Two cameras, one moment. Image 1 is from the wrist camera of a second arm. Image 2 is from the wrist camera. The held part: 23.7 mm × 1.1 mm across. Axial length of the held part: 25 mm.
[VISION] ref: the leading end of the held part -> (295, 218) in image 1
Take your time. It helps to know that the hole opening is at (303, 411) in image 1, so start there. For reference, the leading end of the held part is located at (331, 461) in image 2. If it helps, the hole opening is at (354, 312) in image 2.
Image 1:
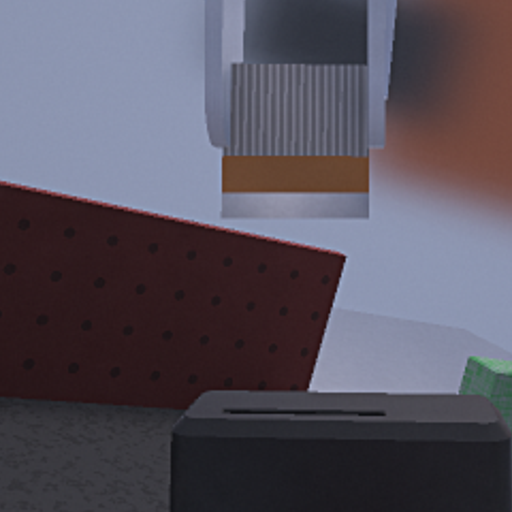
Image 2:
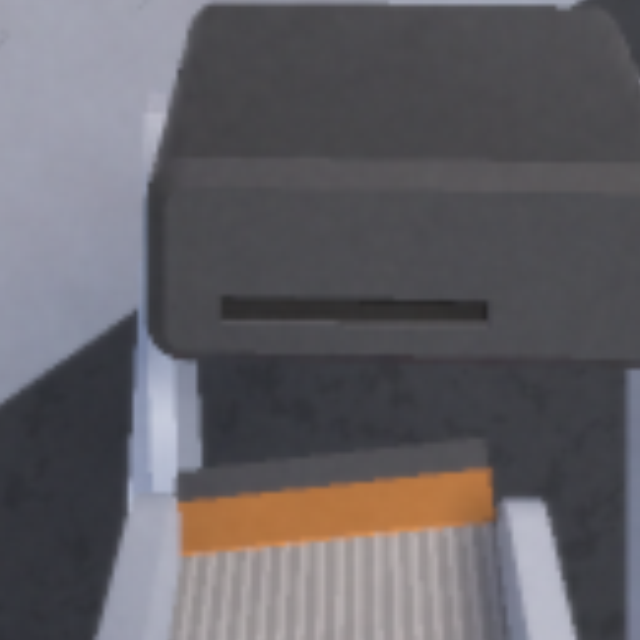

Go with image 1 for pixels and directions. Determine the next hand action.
Twist the held part 7° clockwise, as seen from its tail end. Shift the held part 1.4 mm right and 3.8 mm closer to the camera. Then slide it straight in.
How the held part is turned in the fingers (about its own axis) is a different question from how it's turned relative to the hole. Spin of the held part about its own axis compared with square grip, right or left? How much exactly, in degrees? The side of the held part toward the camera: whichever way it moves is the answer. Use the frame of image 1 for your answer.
right, 7°
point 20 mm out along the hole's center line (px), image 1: (304, 279)
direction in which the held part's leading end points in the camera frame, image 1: [0.00, 1.00, -0.10]
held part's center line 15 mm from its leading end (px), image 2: (328, 591)
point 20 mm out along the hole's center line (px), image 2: (354, 437)
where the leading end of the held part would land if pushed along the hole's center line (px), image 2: (335, 274)
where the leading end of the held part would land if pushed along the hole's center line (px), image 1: (293, 405)
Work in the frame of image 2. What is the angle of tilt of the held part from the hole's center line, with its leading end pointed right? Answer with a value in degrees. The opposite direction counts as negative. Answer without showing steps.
0
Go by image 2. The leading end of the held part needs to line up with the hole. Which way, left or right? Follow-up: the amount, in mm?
right, 1.8 mm
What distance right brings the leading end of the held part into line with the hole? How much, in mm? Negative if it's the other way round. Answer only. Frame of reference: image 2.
1.8
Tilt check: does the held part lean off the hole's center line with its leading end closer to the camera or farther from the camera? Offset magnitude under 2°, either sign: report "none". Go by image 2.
none
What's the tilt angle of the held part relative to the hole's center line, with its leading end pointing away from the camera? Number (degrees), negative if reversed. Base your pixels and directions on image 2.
0
